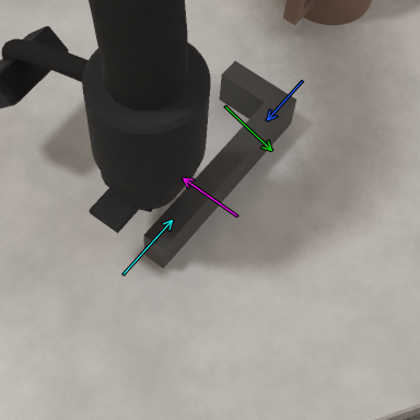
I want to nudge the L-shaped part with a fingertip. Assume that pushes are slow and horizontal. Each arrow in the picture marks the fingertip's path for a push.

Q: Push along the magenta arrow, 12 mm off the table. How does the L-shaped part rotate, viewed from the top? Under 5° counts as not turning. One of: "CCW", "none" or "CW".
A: CW
